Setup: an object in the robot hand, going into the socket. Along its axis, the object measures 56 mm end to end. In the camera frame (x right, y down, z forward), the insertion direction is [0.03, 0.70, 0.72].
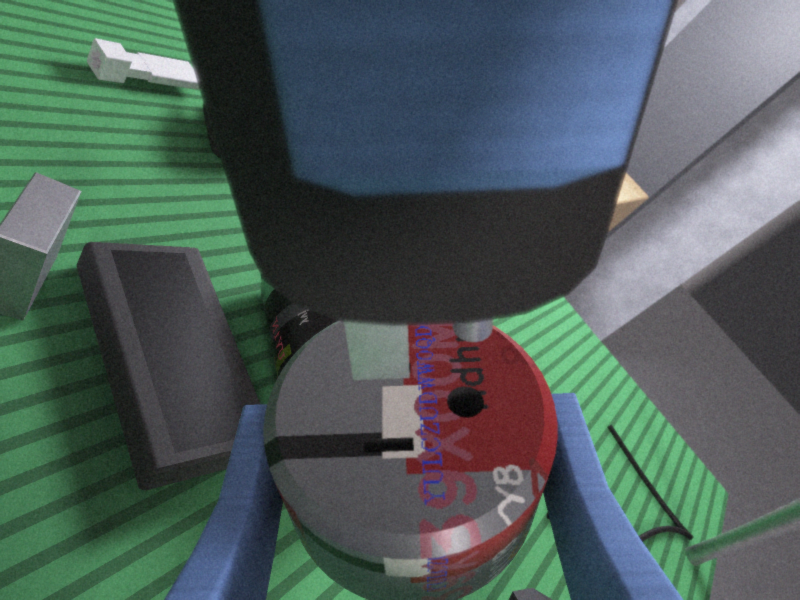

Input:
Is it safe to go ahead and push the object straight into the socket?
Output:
Yes. It's lined up and straight, so push it straight in.
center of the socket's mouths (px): [424, 403]
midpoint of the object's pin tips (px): [423, 331]
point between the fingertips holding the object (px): [432, 46]
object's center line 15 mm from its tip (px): [423, 235]
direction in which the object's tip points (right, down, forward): [0.03, 0.70, 0.72]
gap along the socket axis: 15.5 mm
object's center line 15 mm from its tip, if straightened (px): [423, 235]
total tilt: 0.0°
